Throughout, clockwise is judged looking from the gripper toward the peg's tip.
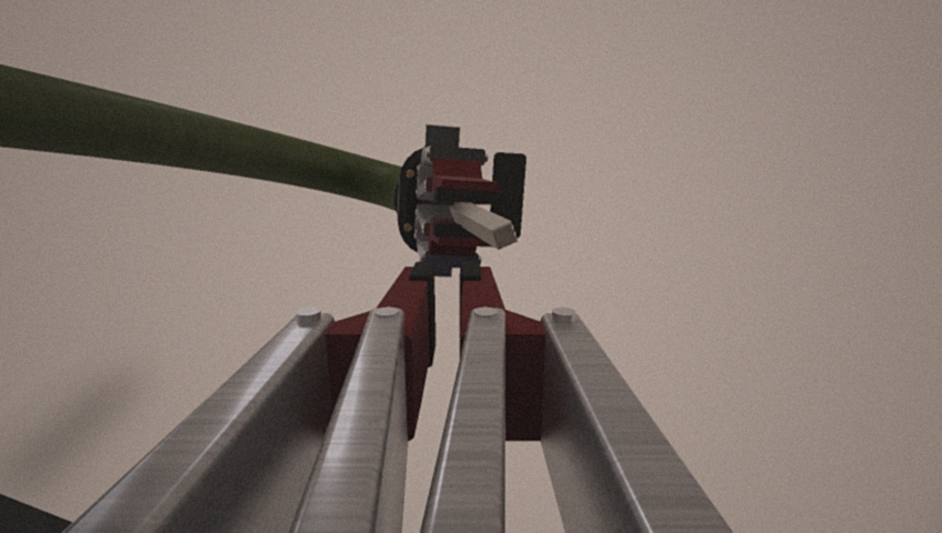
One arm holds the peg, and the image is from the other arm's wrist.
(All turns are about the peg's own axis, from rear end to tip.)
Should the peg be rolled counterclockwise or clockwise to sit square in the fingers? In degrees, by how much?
26° counterclockwise
